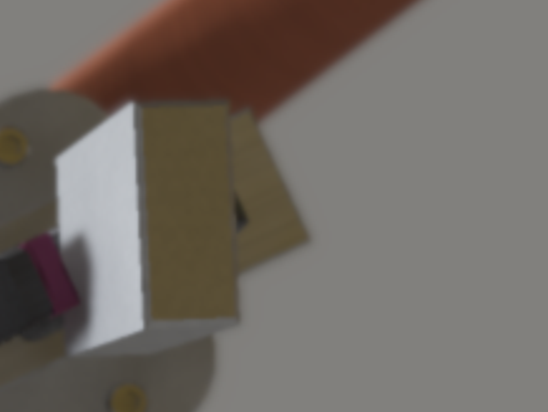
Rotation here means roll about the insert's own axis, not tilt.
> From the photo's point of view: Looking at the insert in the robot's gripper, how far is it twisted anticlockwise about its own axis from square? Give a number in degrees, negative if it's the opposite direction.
-23
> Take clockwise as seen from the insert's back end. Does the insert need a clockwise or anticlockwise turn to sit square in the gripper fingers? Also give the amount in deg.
23° clockwise
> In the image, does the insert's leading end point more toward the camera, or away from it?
toward
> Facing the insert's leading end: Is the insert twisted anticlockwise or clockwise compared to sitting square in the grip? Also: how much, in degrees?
23° clockwise
